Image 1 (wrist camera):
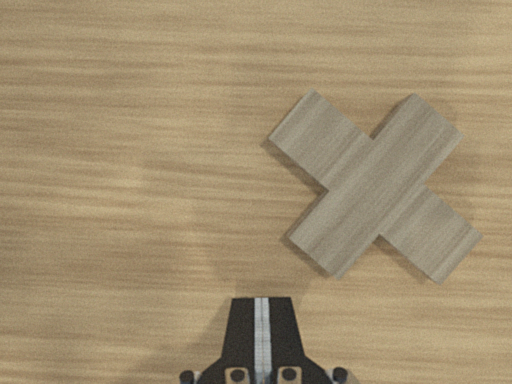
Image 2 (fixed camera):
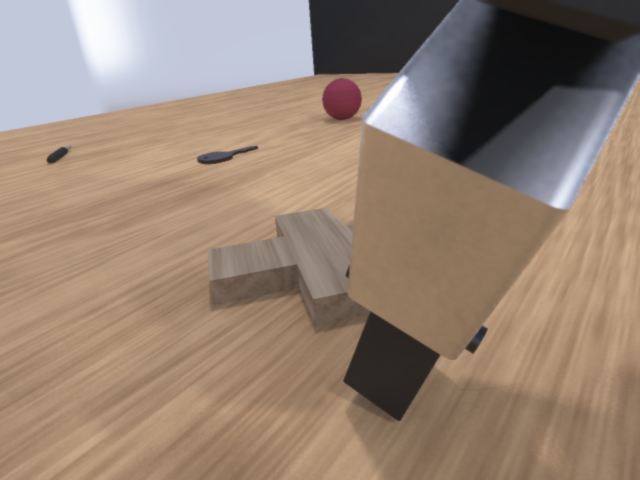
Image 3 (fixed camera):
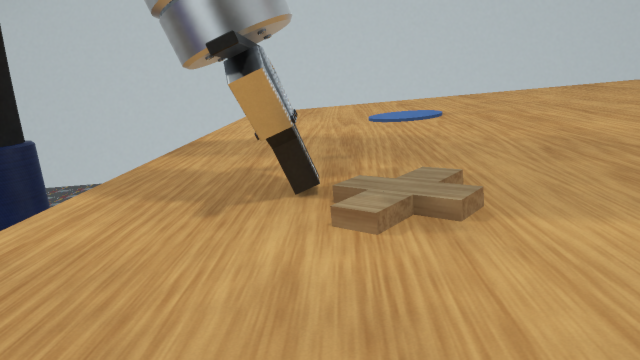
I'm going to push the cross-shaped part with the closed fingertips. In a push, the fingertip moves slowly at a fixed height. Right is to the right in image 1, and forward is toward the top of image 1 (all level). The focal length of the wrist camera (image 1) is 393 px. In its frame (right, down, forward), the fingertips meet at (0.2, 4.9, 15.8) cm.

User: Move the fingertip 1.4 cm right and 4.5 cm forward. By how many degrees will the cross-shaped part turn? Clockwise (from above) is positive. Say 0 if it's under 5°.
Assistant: 22

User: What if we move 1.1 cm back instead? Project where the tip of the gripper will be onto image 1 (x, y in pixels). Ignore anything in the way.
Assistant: (261, 341)
